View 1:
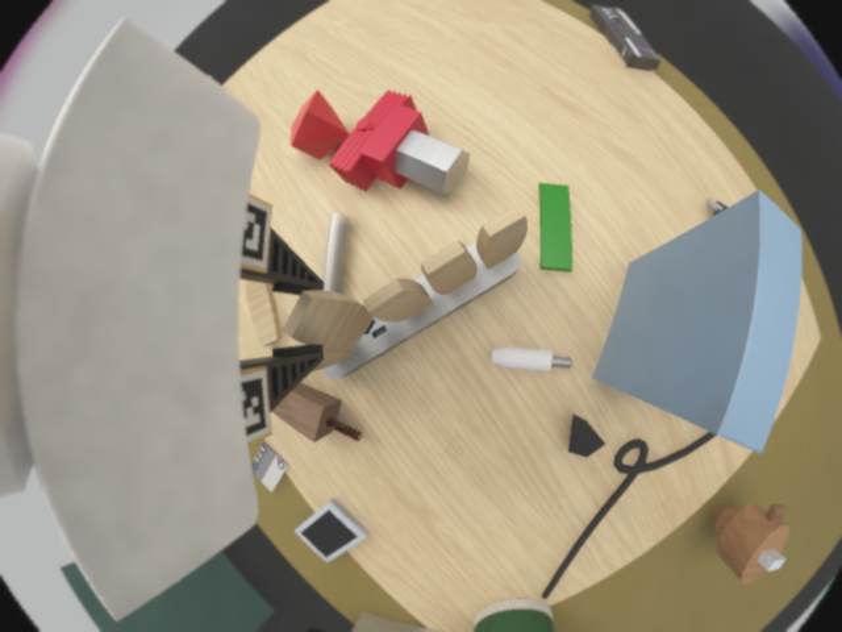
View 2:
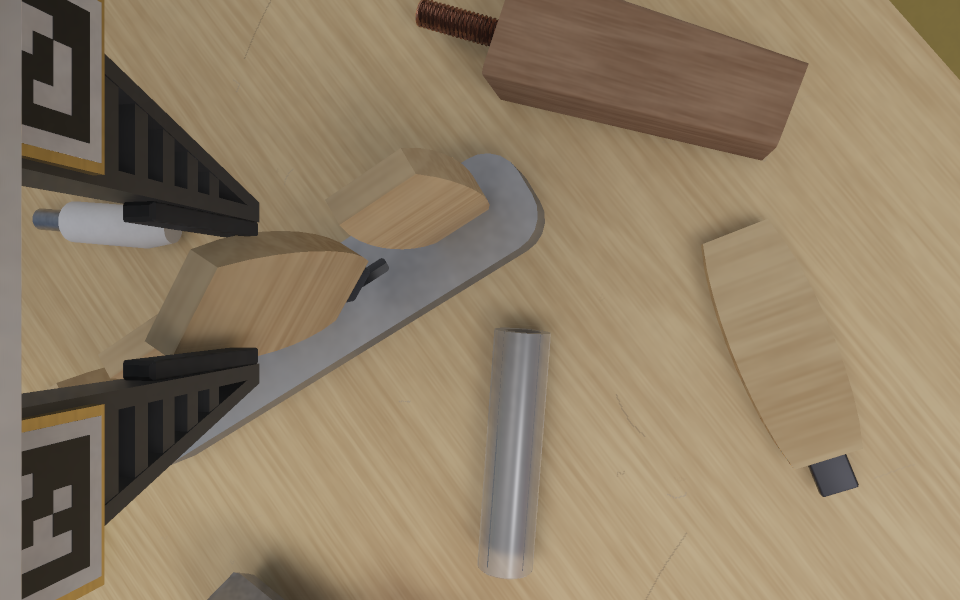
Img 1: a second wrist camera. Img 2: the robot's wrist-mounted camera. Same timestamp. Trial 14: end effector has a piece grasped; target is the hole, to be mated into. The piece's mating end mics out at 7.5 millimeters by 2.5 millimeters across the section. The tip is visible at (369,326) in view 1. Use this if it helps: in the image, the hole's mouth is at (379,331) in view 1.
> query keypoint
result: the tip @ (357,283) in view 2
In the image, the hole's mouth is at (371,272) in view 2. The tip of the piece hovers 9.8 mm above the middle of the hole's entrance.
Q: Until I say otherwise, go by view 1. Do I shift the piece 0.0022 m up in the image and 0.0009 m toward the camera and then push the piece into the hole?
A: Not yet. That move goes the wrong way. Swing the piece's tail end 2° down in the image, pivoting on its tip. Roll it 28° clockwise, as seen from its tail end. Move the piece 0.0022 m down in the image and 0.0009 m toward the camera. Then push it straight in.

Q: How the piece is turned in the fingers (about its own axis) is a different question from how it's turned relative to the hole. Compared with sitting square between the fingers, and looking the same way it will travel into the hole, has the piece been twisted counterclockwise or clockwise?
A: clockwise

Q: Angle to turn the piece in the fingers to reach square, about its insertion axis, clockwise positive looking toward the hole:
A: -32°
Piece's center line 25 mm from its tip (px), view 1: (345,322)
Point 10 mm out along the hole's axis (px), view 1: (371,331)
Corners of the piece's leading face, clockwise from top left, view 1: (371,318), (376,321), (367,335), (363,332)
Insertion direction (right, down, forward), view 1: [0.23, 0.03, 0.97]
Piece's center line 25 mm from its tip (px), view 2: (300,290)
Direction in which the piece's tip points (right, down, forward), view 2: [0.21, -0.07, 0.97]
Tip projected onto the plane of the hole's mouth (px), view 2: (375,283)
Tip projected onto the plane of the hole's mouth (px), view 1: (377,327)

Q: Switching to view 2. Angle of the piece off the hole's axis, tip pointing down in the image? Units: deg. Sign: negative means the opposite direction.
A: -2

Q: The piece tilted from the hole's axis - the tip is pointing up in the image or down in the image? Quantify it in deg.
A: 2° up

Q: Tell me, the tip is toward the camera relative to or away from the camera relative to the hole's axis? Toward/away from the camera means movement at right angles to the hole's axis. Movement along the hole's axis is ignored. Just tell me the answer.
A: Toward

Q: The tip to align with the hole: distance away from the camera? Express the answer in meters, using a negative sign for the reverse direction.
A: 0.0009

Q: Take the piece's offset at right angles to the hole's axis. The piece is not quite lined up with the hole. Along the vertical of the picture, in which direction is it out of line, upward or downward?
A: Downward

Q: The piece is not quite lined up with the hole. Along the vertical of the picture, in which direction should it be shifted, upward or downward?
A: Upward
